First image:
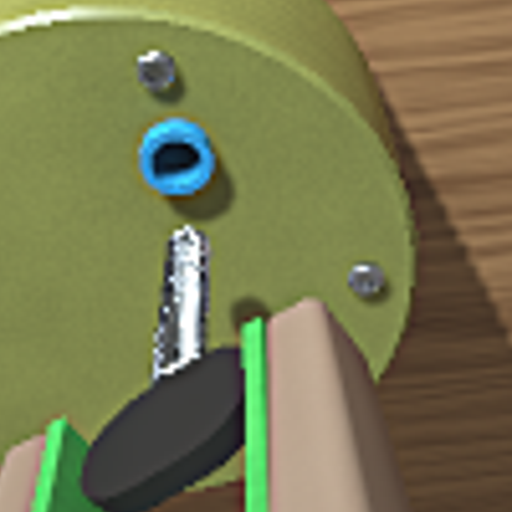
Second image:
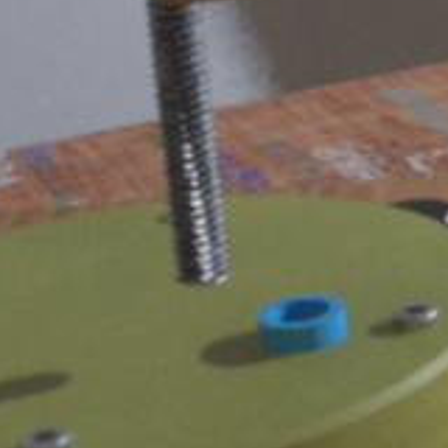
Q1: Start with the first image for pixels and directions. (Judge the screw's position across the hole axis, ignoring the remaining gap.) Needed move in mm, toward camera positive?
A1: 9.7 mm
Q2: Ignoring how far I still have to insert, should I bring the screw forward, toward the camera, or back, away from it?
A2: I should bring it forward.
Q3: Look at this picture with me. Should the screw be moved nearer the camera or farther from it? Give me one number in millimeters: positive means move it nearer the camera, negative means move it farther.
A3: +9.7 mm
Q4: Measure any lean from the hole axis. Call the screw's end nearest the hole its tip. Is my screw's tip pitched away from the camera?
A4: Yes.
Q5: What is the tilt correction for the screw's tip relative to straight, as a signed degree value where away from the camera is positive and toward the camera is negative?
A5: -3.7°
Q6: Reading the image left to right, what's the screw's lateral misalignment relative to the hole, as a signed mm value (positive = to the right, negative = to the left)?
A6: +2.4 mm
